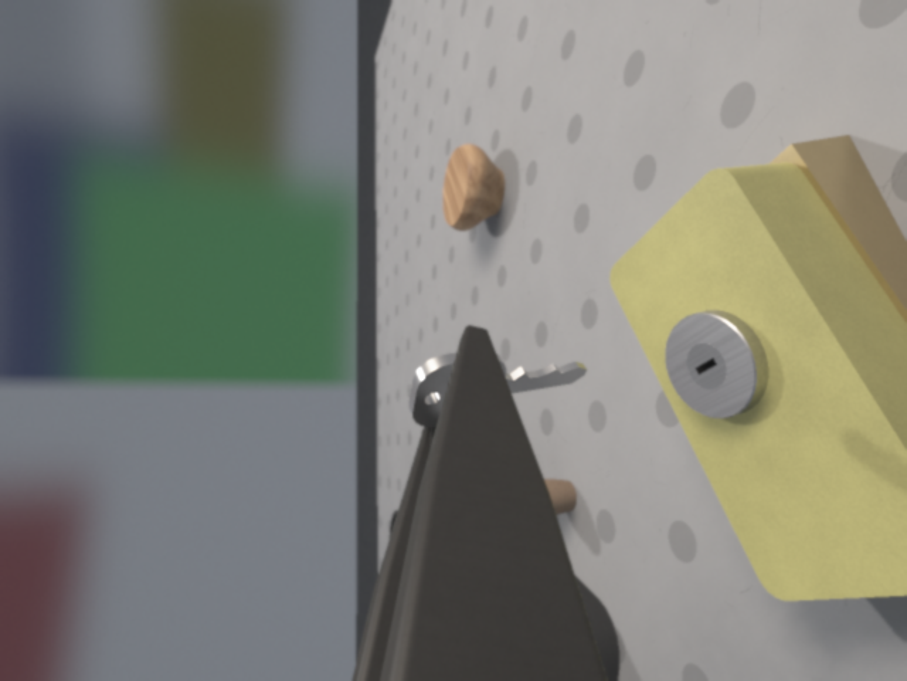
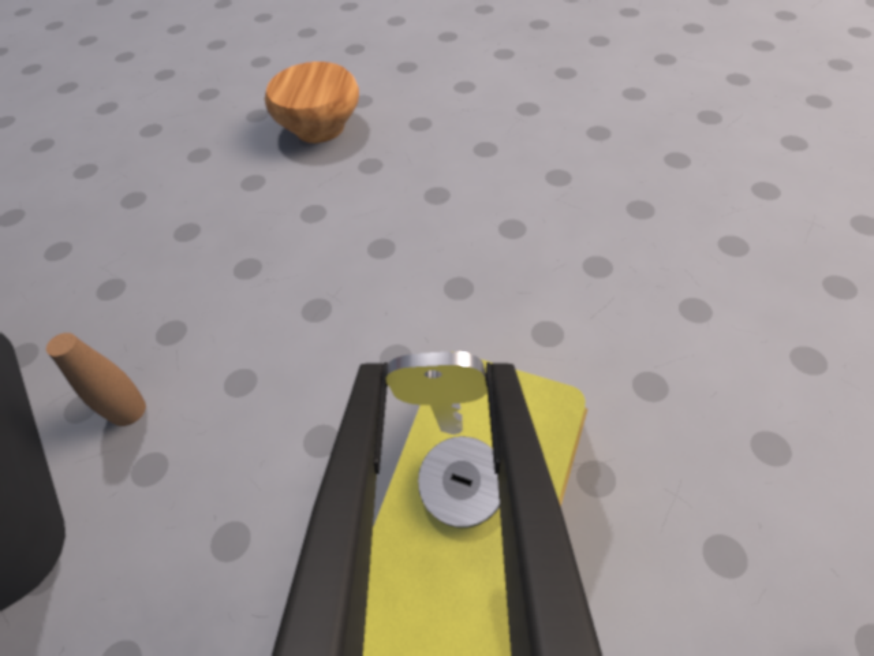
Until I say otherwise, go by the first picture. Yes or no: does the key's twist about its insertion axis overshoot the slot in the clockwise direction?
No
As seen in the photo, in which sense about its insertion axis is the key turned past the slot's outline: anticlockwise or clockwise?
anticlockwise
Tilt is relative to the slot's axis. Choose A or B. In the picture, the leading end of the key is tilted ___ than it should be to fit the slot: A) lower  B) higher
A
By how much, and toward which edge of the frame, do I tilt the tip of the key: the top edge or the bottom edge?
5° toward the top edge
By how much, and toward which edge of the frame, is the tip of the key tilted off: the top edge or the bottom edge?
5° toward the bottom edge
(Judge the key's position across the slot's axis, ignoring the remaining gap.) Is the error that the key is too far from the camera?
Yes
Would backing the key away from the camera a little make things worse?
Yes
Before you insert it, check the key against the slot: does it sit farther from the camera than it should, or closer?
Farther
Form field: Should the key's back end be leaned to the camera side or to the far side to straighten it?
The back end should be leaned 3° to the camera side.
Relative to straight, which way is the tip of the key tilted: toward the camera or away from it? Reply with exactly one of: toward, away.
toward
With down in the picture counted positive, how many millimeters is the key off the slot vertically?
-8.1 mm
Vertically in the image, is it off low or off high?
High
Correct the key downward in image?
Yes
